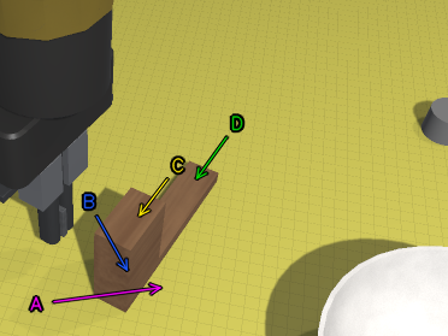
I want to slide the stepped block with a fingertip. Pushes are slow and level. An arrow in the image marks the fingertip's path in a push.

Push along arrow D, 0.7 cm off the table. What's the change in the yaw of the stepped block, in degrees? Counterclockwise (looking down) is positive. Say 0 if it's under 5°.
0
